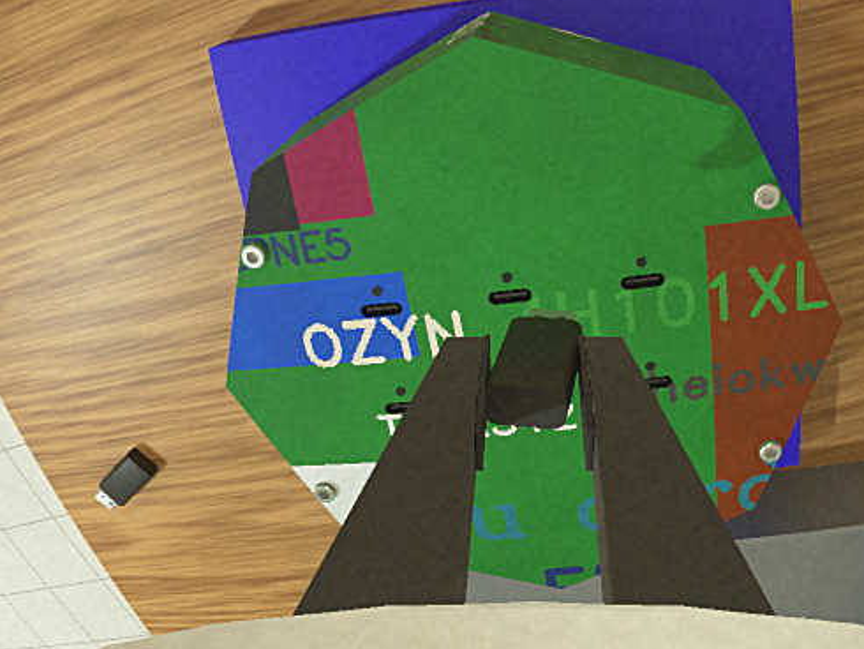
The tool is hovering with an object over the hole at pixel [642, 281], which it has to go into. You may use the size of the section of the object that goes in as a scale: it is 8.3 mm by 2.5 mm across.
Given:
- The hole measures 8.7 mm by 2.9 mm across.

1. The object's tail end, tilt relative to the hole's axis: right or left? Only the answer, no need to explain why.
Left
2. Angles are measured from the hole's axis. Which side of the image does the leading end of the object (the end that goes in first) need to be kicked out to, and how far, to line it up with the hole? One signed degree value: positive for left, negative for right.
7°
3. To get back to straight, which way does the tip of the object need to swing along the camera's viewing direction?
Toward the camera
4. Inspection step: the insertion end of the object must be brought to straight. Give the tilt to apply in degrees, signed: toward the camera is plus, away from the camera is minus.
3°
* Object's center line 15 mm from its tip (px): x=539, y=358
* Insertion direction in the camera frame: [0.02, -0.33, 0.94]
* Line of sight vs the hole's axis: 26°
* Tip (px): x=552, y=316
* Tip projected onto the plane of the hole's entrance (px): x=552, y=249
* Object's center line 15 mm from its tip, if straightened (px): x=551, y=363
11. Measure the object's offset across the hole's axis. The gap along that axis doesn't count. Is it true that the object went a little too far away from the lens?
No
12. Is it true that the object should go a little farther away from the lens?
Yes
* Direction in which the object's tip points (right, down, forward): [0.14, -0.29, 0.95]
